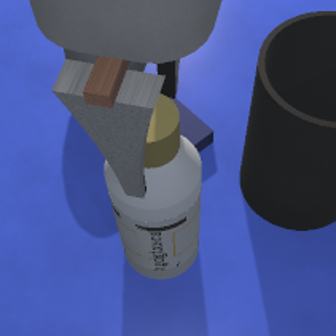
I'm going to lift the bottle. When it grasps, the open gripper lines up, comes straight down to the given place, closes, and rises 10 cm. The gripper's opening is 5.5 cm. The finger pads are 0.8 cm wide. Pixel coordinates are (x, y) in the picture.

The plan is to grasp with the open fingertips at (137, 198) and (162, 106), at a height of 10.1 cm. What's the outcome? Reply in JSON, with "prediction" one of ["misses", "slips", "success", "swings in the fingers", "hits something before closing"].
{"prediction": "success"}
